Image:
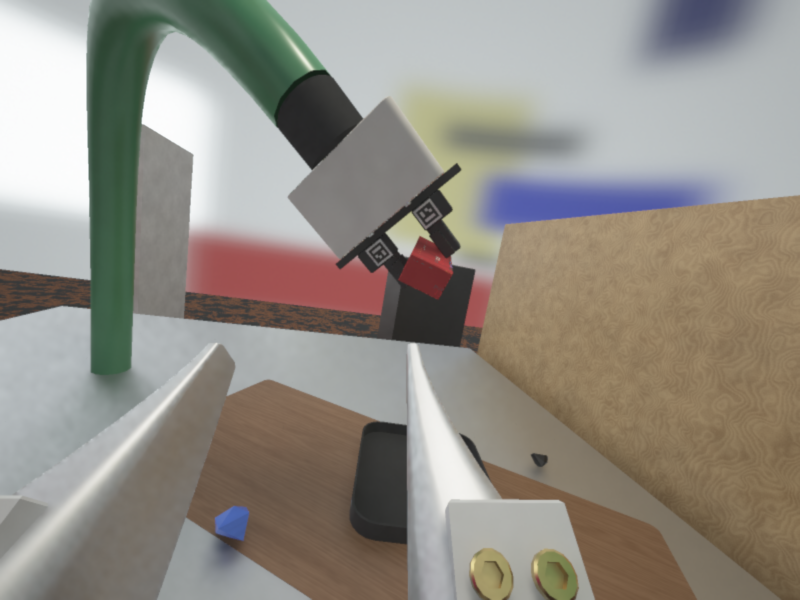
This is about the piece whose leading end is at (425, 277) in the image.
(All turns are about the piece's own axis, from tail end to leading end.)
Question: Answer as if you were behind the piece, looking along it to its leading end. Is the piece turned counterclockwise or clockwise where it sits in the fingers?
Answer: Clockwise
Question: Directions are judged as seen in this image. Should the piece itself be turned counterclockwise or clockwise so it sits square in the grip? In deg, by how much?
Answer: 26° clockwise
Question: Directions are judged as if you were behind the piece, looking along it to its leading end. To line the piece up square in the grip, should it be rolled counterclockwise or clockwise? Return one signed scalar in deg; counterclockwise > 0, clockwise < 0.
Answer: 26
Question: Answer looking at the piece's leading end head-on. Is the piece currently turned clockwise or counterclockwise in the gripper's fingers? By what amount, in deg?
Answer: 26° counterclockwise
